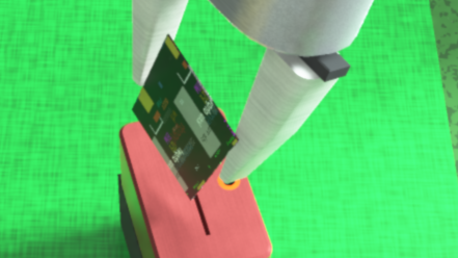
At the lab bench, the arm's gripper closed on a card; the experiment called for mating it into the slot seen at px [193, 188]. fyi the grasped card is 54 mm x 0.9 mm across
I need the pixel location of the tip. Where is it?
[161, 154]
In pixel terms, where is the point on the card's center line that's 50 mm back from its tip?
[183, 118]
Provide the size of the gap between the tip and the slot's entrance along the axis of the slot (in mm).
21.4 mm
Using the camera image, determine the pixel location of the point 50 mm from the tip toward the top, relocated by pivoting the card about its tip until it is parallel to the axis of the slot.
[162, 94]
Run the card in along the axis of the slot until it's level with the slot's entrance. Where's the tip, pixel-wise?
[161, 177]
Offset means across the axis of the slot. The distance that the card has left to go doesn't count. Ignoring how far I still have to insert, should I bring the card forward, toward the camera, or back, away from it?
I should bring it forward.
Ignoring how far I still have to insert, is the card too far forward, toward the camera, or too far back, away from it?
It's too far back.
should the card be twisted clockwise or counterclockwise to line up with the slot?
clockwise
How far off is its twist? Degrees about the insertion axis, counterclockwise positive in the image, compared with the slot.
+20
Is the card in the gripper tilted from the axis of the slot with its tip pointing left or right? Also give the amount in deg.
left, 12°
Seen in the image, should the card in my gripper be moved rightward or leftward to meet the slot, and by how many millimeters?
Rightward, 16.4 mm
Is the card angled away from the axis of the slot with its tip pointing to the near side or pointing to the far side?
far side
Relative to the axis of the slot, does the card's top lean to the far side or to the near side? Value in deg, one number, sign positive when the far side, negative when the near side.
-13
